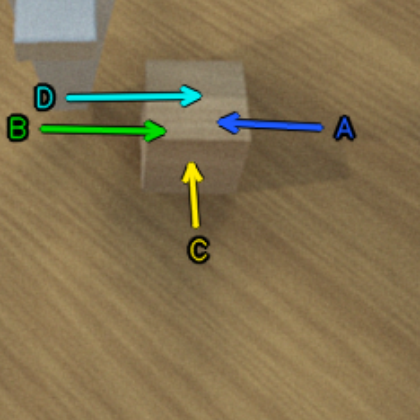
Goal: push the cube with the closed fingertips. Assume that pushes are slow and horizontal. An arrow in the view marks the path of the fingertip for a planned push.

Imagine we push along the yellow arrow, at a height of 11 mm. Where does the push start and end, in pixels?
From (195, 225) to (191, 165)

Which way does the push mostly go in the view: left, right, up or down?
up

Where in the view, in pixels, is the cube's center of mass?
(191, 127)

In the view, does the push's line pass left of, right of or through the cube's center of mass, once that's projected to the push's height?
Through it

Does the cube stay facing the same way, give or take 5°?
Yes.
